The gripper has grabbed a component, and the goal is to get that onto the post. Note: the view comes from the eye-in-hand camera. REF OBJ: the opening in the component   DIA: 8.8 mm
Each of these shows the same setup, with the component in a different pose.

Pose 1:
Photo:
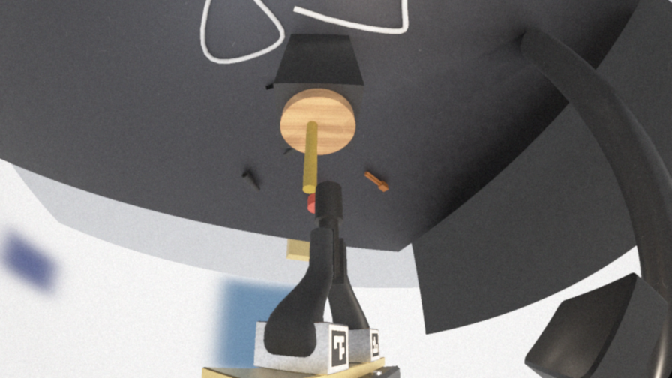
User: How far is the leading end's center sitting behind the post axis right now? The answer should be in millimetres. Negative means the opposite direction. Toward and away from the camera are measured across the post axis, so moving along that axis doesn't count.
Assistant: -4

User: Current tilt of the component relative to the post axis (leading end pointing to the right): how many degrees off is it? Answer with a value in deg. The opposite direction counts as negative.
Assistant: +1

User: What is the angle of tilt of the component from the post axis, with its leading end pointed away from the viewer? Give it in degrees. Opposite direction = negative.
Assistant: 0

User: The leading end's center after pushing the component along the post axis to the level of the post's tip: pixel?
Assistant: [328, 184]

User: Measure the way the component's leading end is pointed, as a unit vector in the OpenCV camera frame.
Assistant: [0.00, -0.80, 0.61]

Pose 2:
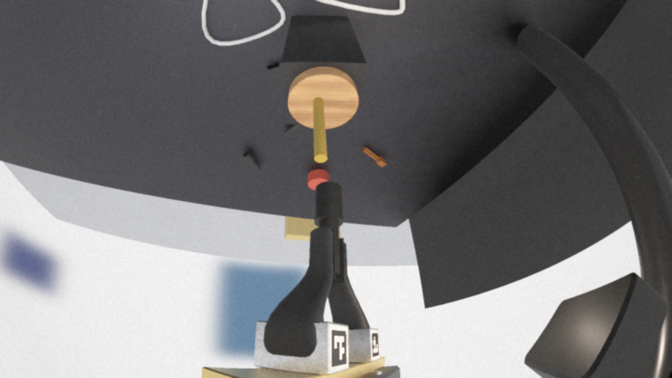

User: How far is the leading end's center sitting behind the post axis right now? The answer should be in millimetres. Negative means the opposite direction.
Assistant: -3

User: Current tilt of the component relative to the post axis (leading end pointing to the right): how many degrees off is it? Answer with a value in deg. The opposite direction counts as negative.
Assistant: +3

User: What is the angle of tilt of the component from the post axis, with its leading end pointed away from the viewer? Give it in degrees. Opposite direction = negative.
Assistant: +4

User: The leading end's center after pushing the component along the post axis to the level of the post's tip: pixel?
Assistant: [326, 154]

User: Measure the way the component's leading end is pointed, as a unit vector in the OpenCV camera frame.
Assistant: [0.00, -0.80, 0.61]

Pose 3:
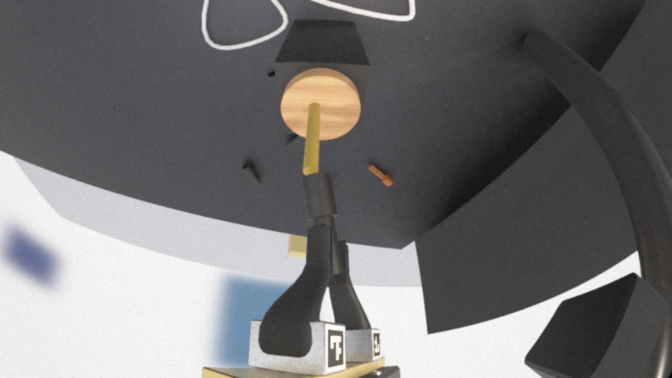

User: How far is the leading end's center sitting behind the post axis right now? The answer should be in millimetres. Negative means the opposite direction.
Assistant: -2

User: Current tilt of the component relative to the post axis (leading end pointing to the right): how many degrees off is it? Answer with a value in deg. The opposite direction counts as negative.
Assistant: -11

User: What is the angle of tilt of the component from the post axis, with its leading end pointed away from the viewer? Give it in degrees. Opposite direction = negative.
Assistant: -20

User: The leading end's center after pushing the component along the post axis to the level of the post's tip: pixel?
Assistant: [316, 169]

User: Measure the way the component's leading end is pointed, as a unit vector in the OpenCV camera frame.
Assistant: [-0.17, -0.94, 0.28]

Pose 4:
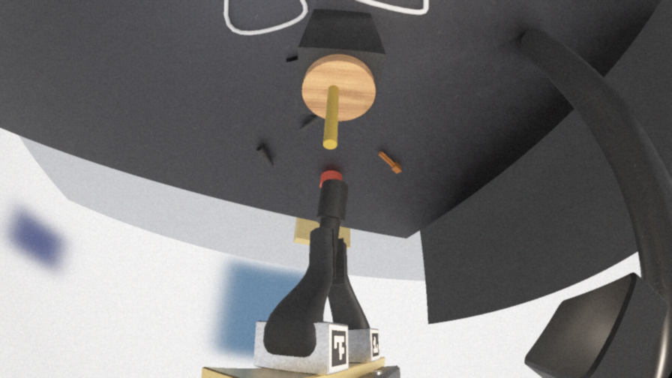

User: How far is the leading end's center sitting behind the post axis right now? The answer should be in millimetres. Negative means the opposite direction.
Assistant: +7

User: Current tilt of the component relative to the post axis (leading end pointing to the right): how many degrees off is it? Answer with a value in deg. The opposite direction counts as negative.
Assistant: +4

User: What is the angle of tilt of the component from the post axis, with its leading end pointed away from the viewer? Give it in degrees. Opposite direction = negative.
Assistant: -4

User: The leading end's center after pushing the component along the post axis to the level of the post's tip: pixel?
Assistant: [336, 152]

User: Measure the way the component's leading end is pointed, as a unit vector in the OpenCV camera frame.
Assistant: [0.13, -0.85, 0.51]
